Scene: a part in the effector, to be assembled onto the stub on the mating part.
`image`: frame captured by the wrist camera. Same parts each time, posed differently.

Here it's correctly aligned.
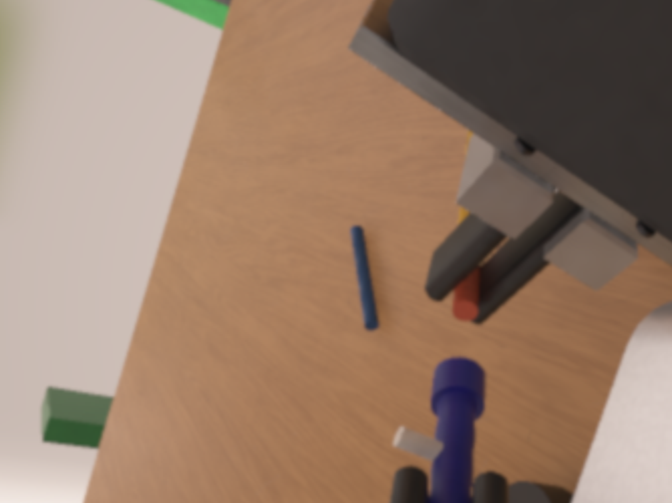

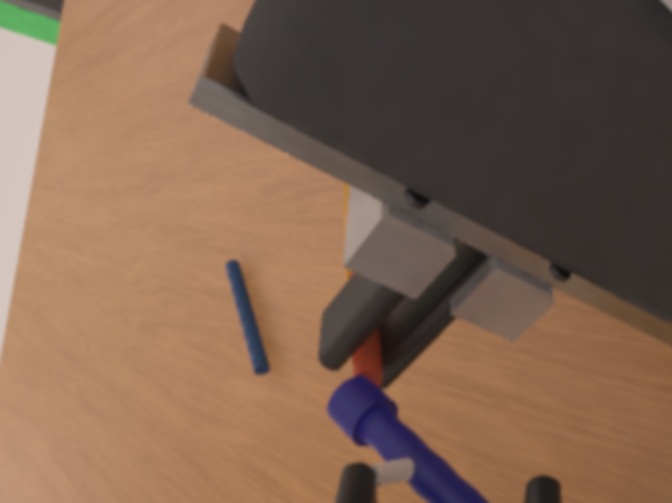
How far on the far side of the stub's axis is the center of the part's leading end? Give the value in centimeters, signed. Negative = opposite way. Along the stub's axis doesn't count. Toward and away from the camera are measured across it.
0.10
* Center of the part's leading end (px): (349, 397)
